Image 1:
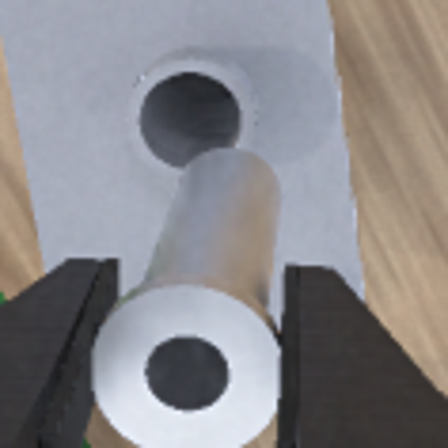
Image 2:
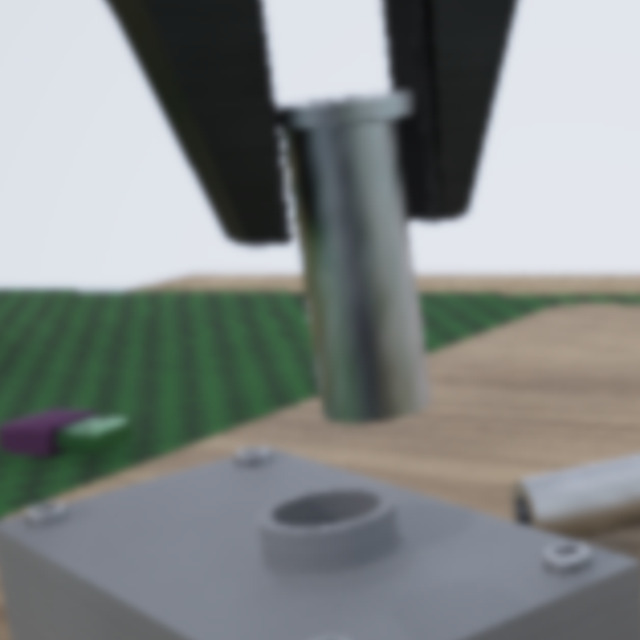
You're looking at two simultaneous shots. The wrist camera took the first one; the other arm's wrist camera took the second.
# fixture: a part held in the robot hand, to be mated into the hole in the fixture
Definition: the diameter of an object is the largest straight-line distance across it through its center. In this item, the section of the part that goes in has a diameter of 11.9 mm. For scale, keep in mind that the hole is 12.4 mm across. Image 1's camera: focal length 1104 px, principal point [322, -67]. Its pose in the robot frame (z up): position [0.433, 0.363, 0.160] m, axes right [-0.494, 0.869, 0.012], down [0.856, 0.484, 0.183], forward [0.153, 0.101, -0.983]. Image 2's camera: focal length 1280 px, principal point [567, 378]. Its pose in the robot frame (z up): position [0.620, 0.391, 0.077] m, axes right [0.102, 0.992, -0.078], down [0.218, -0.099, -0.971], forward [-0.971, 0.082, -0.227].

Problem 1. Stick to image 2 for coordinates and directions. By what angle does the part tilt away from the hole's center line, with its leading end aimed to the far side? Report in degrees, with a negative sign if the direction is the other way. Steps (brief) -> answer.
If it were straight, the part would be seen about 76° from end-on
It's seen about 74° from end-on
Its rear end leans 76 - 74 = 2° to the near side, so its leading end points to the far side
Answer: 2
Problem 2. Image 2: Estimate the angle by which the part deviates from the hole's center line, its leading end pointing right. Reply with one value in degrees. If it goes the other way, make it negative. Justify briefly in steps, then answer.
Leading end at [377, 407]
30 mm back along its center line: [339, 129]
If it were straight, that would be at [345, 128]
The difference has a component of 5.9 px left
At about 9.71 px/mm, that's 5.9 / 9.71 = 0.6 mm
Its rear end leans asin(0.6 / 30) = 1° that way, so its leading end points right
Answer: 1
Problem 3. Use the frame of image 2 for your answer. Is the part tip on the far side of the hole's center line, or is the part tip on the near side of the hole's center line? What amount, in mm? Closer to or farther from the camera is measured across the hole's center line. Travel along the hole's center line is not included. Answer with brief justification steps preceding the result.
Image 2: leading end at [377, 407], hole at [326, 507]
Image 1: leading end at [229, 197], hole at [190, 121]
Let g be the gap along the axis, d the offset away from image 2's camera, and s the offset to the right in image 2
s ≈ 6.9 mm
In image 2 it looks 10.1 mm out along the axis: 0.95 g + 0.3 d - 0.01 s = 10.1
In image 1 it looks 6.8 mm out along the axis: 0.36 g - 0.93 d + 0.12 s = 6.8
Solving: g = 11.3 mm, d = -2.0 mm
Answer: 2.0 mm to the near side
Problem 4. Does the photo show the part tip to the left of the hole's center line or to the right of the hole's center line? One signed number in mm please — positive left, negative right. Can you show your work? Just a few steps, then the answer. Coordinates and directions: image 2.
Leading end at [377, 407], hole at [326, 507]
Gap along the axis ≈ 11.3 mm
Pushed straight in, it lands at [388, 505]
Its miss has a component of 62.0 px right
Scale that way ≈ 9.04 px/mm
Offset = 62.0 / 9.04 = 6.9 mm
Answer: -6.9
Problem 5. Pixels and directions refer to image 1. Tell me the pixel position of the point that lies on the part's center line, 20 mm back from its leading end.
[206, 290]
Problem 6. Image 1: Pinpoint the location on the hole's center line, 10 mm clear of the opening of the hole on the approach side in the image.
[181, 152]
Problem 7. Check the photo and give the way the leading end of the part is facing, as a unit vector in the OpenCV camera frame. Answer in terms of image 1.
[0.02, -0.21, 0.98]
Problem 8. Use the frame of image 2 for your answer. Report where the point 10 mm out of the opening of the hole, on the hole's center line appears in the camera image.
[315, 421]
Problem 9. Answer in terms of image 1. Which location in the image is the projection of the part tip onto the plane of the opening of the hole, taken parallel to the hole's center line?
[235, 158]
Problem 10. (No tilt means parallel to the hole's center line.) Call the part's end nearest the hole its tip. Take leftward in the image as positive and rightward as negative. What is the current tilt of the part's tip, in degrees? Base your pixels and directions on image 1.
-2°
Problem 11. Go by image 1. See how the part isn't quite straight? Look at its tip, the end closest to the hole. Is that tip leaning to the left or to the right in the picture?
Right
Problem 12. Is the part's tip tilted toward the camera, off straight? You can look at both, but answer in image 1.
Yes.
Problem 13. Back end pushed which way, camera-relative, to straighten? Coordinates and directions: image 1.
Toward the camera.
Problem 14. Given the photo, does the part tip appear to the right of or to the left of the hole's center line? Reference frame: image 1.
right
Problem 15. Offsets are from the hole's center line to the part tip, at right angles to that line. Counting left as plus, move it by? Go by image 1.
6.3 mm
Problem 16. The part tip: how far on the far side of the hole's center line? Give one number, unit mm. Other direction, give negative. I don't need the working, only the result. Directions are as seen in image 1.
3.4
